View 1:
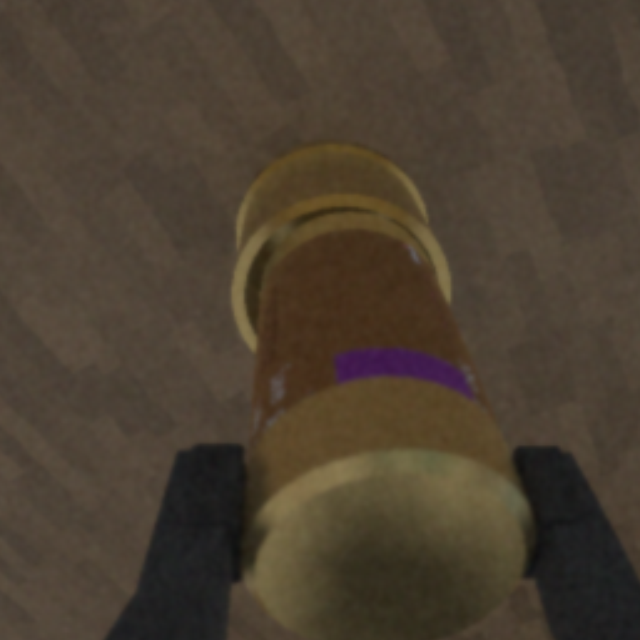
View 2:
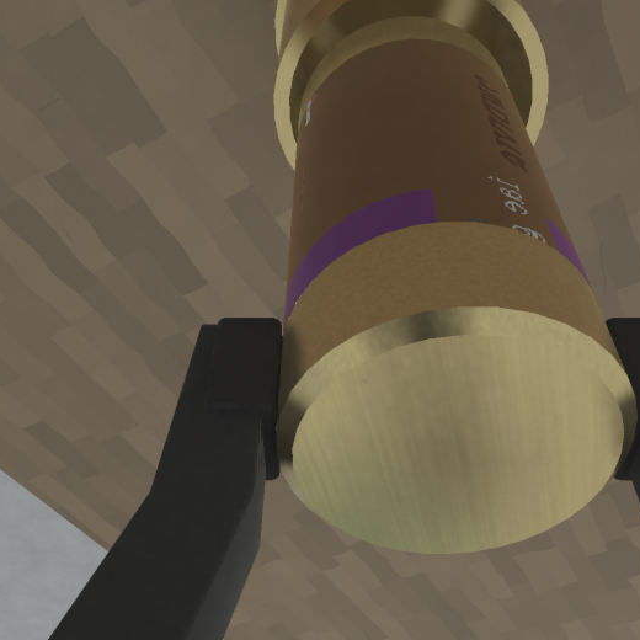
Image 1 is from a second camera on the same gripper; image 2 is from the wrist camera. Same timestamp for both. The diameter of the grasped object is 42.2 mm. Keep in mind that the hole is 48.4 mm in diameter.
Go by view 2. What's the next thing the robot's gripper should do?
It's lined up and straight, so slide it straight in.
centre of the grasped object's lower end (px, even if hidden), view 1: (347, 290)
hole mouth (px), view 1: (342, 298)
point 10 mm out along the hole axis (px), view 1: (345, 317)
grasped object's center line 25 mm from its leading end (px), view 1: (356, 340)
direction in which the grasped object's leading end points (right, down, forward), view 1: [0.00, -0.68, 0.74]
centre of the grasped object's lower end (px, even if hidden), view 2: (403, 121)
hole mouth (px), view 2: (410, 109)
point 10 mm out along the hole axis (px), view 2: (414, 132)
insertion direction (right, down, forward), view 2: [0.00, -0.68, 0.74]
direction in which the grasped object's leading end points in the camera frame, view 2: [0.00, -0.68, 0.74]
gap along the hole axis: 0 mm
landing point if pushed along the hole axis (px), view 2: (403, 121)
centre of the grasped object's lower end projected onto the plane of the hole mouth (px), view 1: (347, 289)
